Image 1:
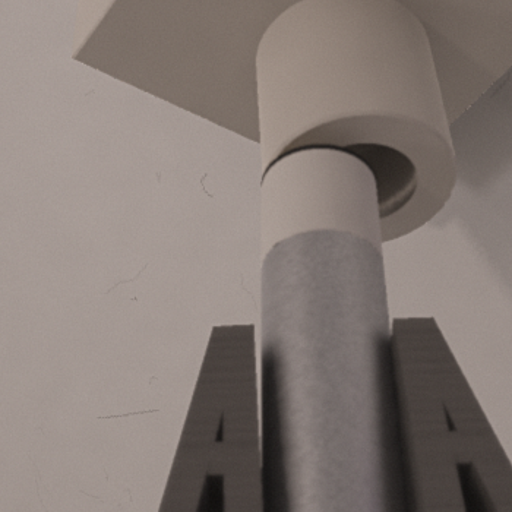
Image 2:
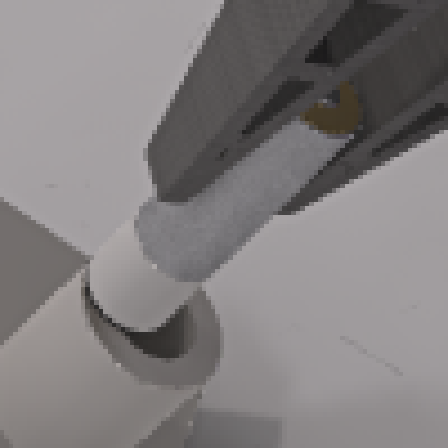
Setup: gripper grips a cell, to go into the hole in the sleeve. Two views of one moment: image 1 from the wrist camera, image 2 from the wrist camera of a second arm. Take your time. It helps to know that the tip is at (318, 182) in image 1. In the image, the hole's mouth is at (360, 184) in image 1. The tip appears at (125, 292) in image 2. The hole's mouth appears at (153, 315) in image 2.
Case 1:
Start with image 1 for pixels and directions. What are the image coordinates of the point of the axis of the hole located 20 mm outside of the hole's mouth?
(378, 308)
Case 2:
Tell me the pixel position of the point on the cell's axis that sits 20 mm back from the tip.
(324, 309)
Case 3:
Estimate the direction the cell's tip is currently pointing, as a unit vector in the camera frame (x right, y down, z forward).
[-0.01, -0.71, 0.71]
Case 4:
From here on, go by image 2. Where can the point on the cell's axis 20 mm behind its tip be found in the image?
(200, 216)
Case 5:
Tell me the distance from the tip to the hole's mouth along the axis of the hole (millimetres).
1.7
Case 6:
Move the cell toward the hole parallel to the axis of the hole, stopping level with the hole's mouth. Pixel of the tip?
(118, 299)
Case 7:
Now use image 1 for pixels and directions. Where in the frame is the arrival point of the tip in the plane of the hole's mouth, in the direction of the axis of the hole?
(317, 172)
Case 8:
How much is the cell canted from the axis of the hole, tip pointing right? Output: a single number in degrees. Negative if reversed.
2
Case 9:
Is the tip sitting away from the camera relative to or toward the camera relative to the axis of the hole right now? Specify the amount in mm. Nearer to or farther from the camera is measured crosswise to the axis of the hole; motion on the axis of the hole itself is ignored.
3.1 mm toward
